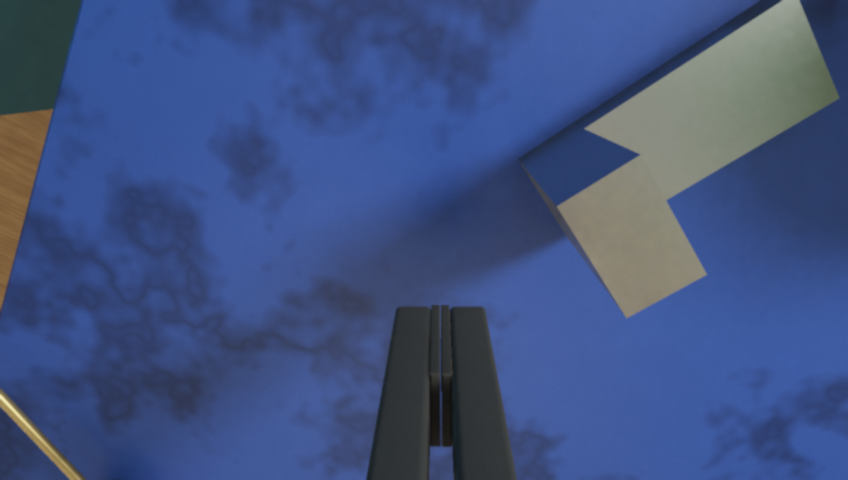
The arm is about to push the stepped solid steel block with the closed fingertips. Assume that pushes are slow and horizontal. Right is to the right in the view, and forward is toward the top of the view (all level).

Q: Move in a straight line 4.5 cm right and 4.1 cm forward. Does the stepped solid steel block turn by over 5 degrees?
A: Yes.

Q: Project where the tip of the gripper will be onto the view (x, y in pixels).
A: [619, 194]

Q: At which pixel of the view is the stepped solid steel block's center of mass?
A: [641, 163]

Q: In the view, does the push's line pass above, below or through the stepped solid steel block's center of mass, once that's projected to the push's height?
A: Above it
